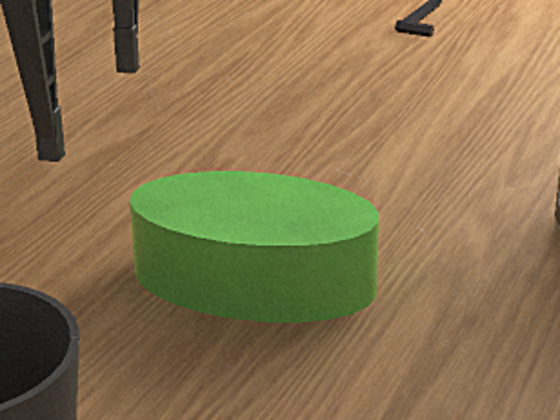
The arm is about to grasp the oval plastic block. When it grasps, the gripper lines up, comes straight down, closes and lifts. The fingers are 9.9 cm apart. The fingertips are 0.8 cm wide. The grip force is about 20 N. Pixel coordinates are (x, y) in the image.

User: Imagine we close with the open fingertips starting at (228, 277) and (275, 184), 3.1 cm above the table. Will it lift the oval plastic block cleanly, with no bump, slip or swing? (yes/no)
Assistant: yes
